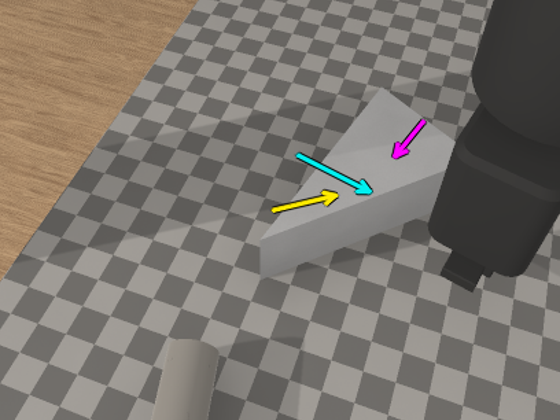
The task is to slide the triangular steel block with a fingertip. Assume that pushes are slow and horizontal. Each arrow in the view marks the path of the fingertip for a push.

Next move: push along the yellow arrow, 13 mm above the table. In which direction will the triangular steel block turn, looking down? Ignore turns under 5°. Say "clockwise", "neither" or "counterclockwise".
counterclockwise
